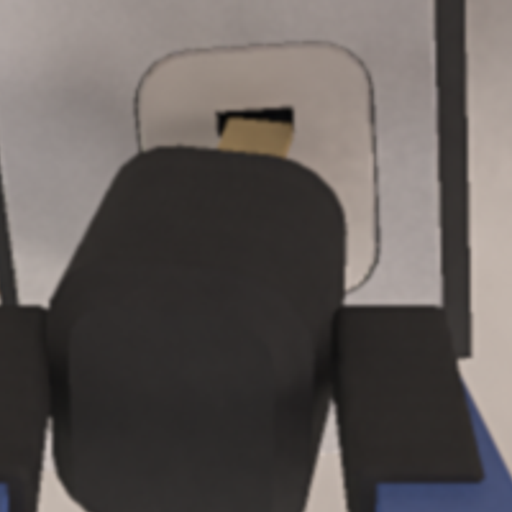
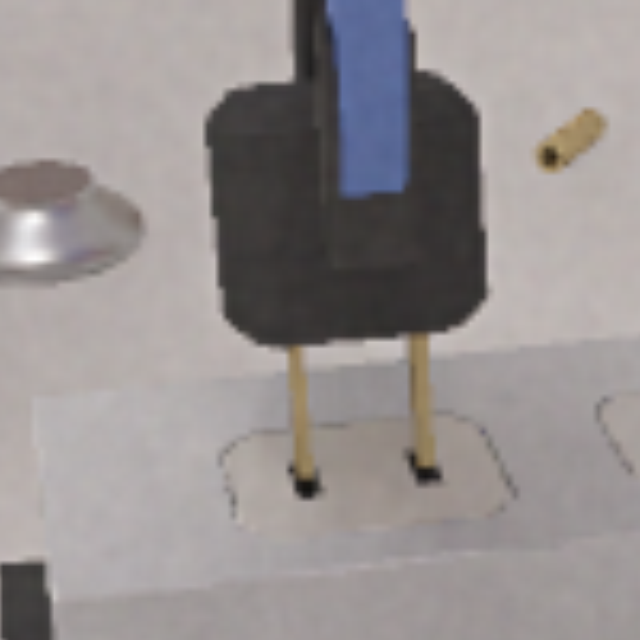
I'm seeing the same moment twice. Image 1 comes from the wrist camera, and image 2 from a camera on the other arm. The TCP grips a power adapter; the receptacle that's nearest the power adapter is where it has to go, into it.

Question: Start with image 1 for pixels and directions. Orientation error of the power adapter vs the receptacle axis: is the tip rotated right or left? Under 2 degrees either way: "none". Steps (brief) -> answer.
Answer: Tip at [261, 183]
30 mm back along its center line: [197, 356]
If it were straight, that would be at [273, 352]
The difference has a component of 76.6 px left
At about 11.9 px/mm, that's 76.6 / 11.9 = 6.4 mm
Its rear end leans asin(6.4 / 30) = 12° that way, so its tip points right
Answer: right
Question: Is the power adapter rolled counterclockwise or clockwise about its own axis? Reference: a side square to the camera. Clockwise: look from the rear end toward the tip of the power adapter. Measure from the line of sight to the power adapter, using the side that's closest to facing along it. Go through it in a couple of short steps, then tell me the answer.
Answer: Across its tip, its midline runs from [230, 179] to [292, 186]
Square to the camera, that would run from [231, 172] to [291, 194]
So it's rolled about 17° counterclockwise
Answer: counterclockwise
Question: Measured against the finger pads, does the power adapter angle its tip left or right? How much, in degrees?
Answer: 12 degrees right
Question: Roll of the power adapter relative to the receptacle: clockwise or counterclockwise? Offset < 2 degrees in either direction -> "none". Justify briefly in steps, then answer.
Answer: Across its tip, its midline runs from [230, 179] to [292, 186]
Matched to the receptacle, that would run from [230, 182] to [292, 184]
So it's rolled about 4° clockwise
Answer: clockwise
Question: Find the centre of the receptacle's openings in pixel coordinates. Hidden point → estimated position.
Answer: [259, 178]
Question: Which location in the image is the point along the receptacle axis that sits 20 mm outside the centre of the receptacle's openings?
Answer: [267, 284]
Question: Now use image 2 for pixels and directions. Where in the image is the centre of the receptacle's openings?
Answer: [364, 473]
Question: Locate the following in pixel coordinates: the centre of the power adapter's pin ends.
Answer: [364, 466]
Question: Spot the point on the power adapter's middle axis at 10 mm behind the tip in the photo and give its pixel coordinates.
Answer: [358, 374]
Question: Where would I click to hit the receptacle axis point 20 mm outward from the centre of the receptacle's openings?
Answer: [360, 301]
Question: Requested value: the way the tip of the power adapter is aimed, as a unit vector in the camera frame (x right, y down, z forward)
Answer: [0.08, 0.96, 0.26]
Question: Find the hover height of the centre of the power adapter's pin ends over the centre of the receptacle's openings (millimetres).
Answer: 0.9
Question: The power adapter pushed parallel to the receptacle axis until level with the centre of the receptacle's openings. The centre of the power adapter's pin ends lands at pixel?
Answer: [365, 473]
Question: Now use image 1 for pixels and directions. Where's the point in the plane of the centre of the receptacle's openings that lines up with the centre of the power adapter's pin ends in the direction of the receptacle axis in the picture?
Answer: [260, 178]
